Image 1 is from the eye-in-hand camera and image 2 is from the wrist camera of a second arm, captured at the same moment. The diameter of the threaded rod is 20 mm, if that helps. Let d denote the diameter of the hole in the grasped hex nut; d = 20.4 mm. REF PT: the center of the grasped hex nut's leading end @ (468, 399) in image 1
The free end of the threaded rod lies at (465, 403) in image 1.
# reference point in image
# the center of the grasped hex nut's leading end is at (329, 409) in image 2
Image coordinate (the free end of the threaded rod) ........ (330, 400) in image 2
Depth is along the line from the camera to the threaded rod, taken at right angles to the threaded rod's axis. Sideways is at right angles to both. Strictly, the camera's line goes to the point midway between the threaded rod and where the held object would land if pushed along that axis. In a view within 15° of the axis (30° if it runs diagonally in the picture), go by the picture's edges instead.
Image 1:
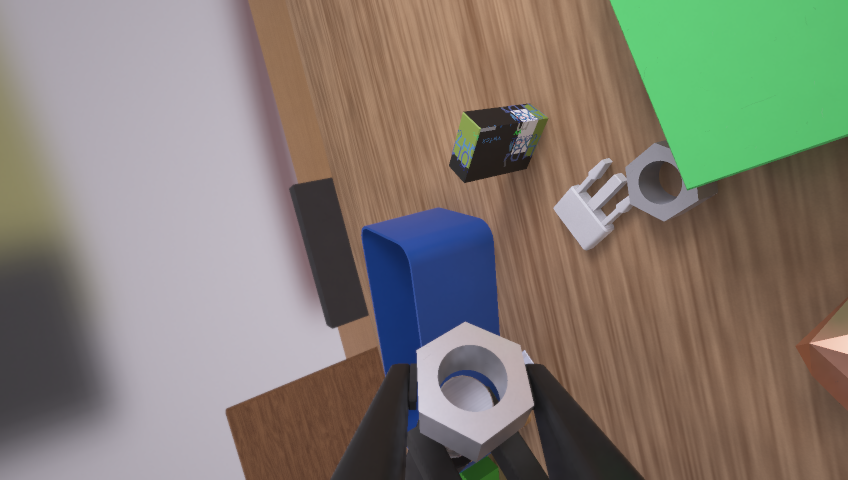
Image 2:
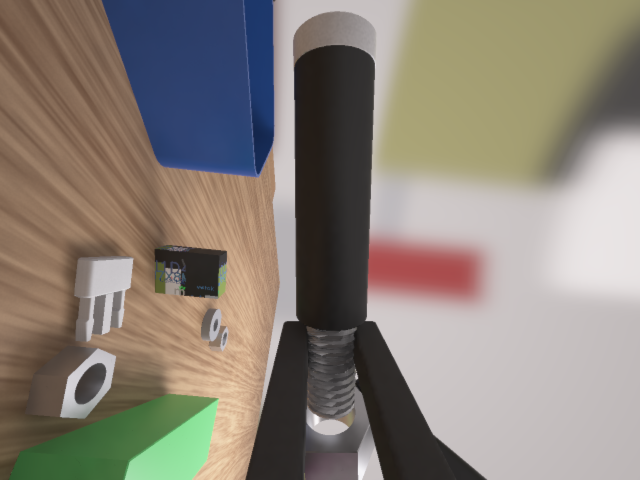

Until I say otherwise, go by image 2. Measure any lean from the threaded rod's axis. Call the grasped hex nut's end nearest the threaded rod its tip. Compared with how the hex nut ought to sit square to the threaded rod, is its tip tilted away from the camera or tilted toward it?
Toward it
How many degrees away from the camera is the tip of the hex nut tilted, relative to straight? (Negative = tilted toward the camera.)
-8°
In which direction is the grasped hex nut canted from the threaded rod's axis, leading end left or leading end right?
Left
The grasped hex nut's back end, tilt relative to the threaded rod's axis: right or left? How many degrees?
Right, 3°
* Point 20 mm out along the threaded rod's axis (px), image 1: (478, 382)
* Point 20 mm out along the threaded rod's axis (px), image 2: (329, 445)
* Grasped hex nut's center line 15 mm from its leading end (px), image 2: (331, 438)
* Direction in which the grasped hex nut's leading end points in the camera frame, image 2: [-0.06, -0.96, -0.27]
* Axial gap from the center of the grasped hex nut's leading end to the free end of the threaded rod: 4.1 mm
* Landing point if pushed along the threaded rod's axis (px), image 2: (329, 400)
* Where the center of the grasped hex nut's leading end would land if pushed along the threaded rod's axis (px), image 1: (466, 403)
